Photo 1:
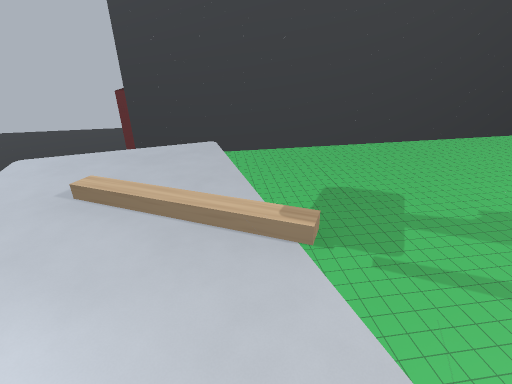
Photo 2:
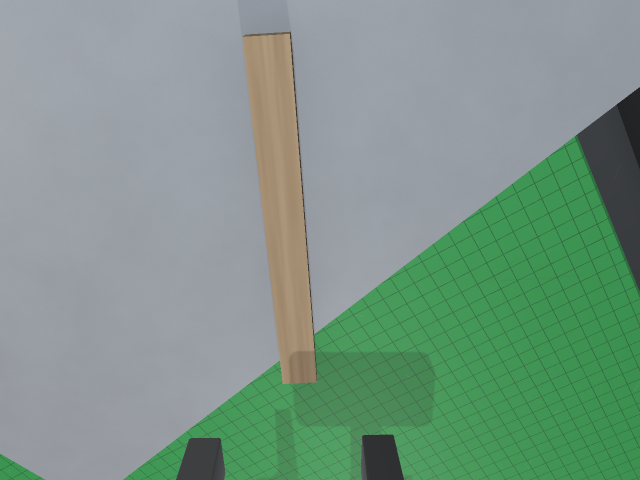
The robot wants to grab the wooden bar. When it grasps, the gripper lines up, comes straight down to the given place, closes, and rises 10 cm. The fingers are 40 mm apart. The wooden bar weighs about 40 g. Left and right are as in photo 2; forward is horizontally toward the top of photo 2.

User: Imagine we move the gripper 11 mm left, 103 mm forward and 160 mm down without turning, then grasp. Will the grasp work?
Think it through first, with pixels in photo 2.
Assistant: Open fingertips: (234, 31) and (317, 30)
Their height above the table: 6 mm
Way in: clear.
The fingers overlap it by 8 mm from their tips.
Width at the pads: 21 mm
Once gripped, the pads press on it head-on.
Weight: about 40 g
Center of mass: (286, 232), 105 mm horizontally from the middle of where it's gripped
The pads can hold that.
Answer: Yes.

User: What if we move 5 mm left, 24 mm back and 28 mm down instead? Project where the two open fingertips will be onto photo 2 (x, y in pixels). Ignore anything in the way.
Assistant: (228, 438) and (339, 436)

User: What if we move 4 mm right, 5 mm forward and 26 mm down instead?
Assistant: (245, 379) and (365, 377)

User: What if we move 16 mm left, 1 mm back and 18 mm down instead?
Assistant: (181, 414) and (306, 411)

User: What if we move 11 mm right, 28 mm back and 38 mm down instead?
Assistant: (274, 425) and (379, 423)

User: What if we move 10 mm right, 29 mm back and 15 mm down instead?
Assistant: (267, 479) and (383, 477)

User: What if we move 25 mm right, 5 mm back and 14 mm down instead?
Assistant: (308, 429) and (433, 427)

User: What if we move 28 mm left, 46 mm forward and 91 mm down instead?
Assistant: (179, 194) and (277, 192)
